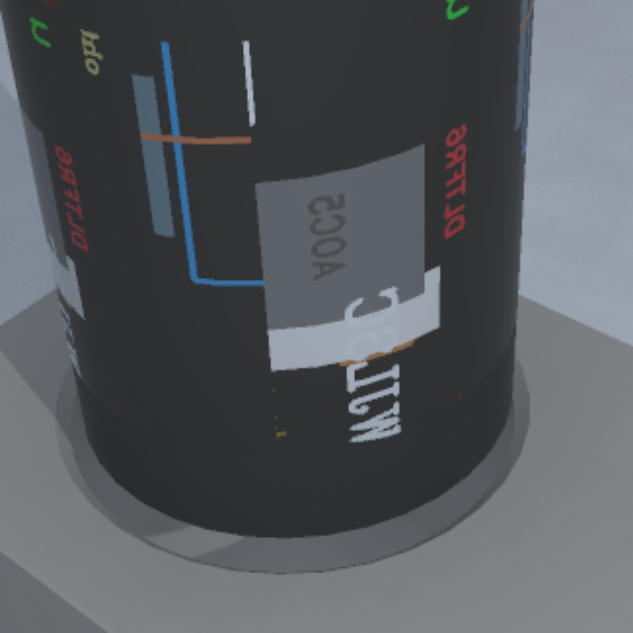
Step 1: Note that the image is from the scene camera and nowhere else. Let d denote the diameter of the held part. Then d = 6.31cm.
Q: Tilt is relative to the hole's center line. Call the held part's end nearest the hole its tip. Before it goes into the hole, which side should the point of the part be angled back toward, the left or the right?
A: It should be angled back toward the left.
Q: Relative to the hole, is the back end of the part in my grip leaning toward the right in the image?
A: No
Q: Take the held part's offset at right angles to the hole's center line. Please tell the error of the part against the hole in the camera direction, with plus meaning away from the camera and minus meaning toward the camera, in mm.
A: -0.9 mm
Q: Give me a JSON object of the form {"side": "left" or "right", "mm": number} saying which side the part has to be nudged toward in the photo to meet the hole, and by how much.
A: {"side": "left", "mm": 0.9}
